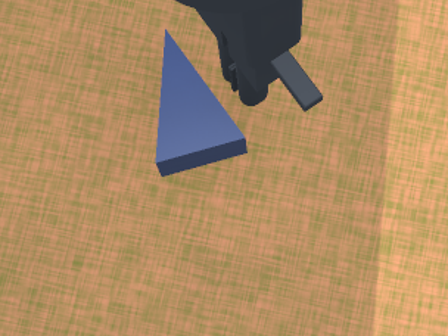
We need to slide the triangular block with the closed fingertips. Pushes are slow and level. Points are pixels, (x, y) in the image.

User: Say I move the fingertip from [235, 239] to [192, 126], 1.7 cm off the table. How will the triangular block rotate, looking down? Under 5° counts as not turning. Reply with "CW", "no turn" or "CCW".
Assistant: no turn

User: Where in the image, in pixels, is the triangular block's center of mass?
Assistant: [191, 117]
